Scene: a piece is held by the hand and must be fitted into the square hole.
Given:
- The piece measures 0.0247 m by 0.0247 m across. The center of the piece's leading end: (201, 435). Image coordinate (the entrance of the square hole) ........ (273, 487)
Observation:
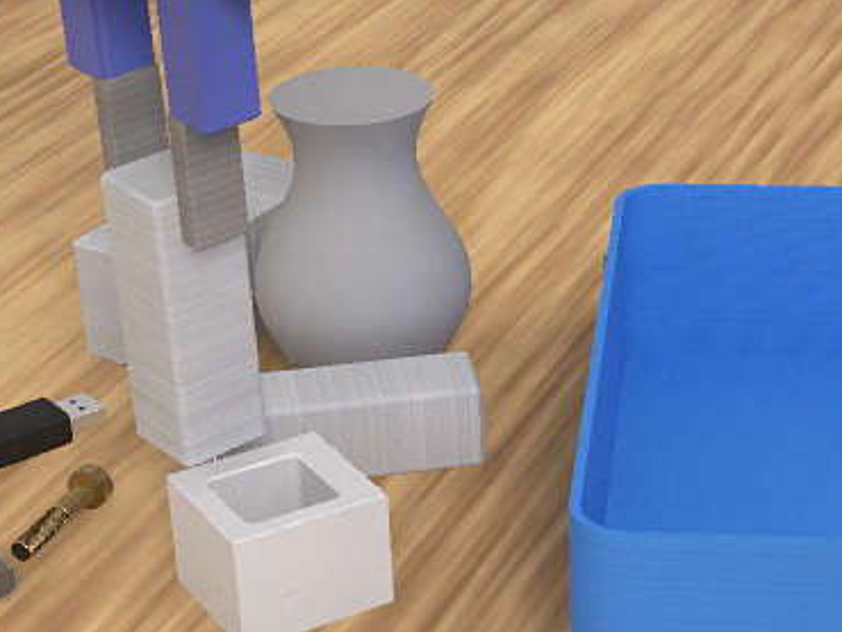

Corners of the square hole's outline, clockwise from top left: (205, 480), (296, 452), (342, 494), (249, 524)
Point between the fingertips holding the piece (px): (178, 216)
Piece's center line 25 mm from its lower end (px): (191, 349)
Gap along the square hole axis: 2.5 mm
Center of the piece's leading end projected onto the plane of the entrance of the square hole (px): (202, 443)
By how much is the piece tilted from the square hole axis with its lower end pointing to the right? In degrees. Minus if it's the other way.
0.9
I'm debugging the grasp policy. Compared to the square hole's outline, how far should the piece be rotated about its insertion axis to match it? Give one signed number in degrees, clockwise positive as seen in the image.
10.0°
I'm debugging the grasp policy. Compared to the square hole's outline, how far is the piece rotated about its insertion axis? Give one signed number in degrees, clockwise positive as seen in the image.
-10.0°
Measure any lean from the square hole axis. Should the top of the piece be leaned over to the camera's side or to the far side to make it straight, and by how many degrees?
To the far side, 2.8 degrees.
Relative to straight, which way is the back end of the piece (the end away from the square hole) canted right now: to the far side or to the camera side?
Camera side
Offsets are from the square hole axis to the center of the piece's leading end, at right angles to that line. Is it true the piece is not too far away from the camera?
No
